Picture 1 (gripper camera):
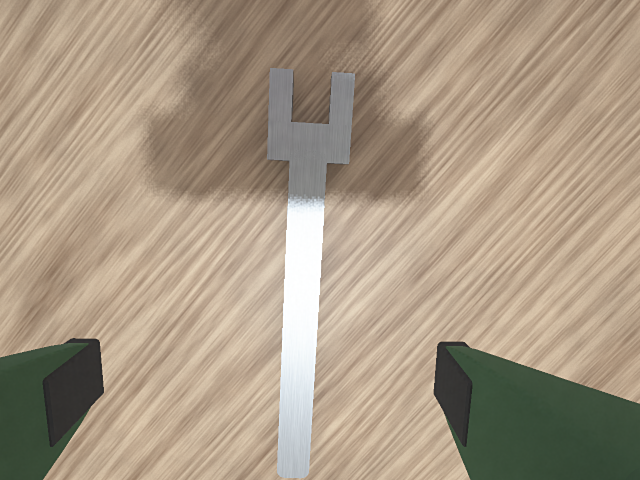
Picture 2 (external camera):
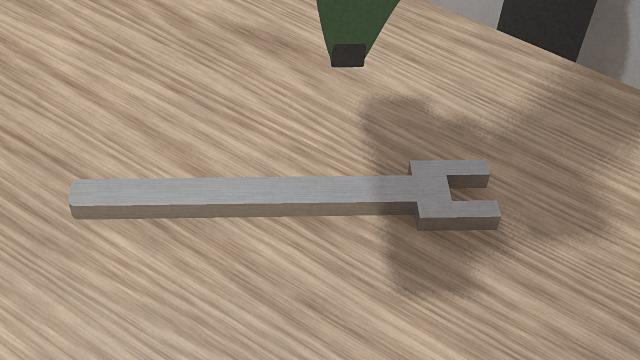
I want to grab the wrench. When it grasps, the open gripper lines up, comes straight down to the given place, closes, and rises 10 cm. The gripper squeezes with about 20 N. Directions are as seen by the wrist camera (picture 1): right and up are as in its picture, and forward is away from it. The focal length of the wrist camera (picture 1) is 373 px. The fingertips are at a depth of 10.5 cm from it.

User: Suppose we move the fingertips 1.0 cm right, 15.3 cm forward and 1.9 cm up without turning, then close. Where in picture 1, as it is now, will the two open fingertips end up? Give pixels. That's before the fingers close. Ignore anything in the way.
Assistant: (247, 262) and (382, 264)

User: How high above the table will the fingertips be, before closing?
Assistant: 0.8 cm

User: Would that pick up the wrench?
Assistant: Yes.
